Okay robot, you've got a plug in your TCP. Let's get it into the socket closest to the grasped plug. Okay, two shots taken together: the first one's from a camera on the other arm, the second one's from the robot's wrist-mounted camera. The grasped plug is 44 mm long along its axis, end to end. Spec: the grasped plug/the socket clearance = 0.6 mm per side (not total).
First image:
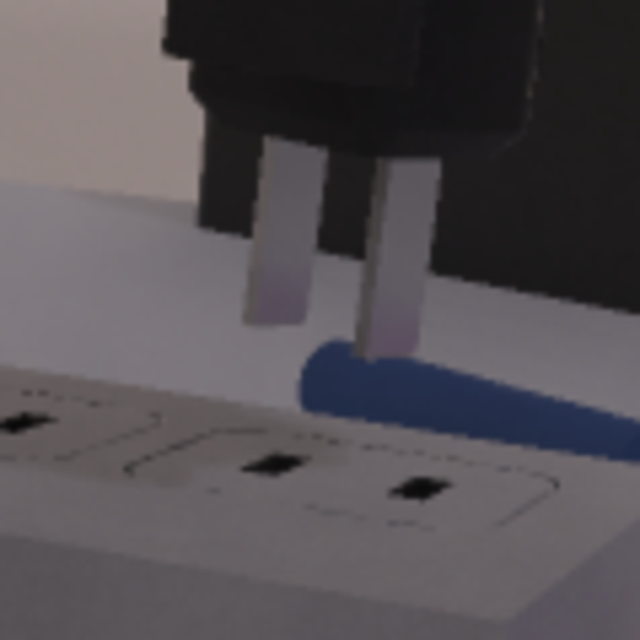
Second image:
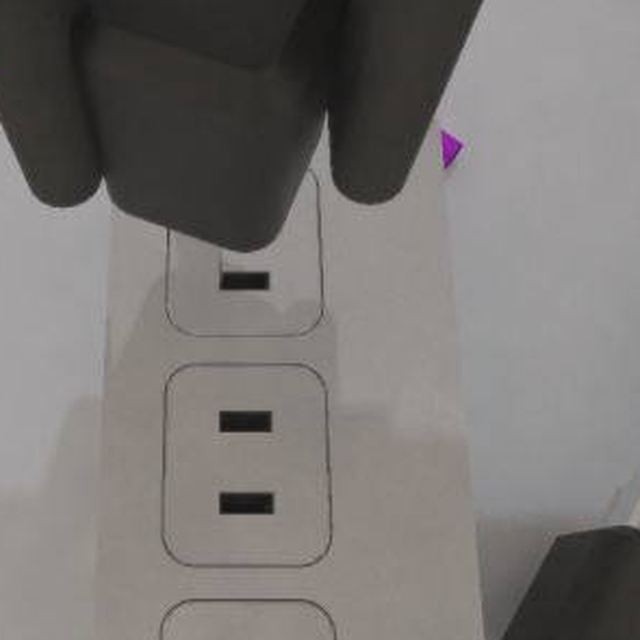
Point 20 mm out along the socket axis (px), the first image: [368, 232]
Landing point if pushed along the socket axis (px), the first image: [318, 459]
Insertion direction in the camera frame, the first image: [-0.09, 0.99, 0.12]
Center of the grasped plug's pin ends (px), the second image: [216, 239]
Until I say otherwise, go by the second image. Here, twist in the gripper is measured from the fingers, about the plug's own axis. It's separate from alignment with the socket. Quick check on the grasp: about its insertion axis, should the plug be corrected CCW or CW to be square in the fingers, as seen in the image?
CCW
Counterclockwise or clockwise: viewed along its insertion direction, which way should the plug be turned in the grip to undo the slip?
It should be turned counterclockwise in the grip.
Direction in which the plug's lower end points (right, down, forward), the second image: [0.01, 0.27, 0.96]
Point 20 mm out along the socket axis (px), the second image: [250, 173]
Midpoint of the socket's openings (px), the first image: [347, 476]
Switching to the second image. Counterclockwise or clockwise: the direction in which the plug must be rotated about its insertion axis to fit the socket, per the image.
counterclockwise
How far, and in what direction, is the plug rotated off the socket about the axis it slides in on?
22 degrees clockwise
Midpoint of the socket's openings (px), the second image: [244, 245]
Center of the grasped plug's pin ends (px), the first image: [328, 341]
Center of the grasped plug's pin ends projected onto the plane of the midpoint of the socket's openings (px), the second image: [216, 269]
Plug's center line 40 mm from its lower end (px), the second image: [215, 7]
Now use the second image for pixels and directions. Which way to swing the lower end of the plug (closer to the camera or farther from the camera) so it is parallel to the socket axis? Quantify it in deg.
Farther, 2°
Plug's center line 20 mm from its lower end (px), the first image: [358, 102]
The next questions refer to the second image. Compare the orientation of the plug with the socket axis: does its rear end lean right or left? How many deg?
0°
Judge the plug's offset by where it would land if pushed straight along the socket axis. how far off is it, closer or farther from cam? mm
closer, 4.5 mm
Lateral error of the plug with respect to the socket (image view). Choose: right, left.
Left
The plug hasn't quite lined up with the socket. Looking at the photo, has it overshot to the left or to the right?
It has overshot to the left.
